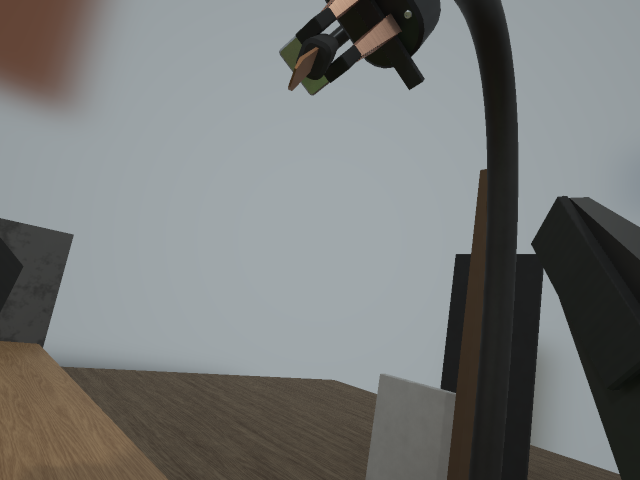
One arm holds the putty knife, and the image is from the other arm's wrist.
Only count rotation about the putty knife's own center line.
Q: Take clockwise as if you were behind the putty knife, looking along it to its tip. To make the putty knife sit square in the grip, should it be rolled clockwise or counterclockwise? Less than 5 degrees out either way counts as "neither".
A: Counterclockwise
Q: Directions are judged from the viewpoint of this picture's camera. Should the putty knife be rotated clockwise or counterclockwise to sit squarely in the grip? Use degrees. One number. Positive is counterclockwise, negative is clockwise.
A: -30
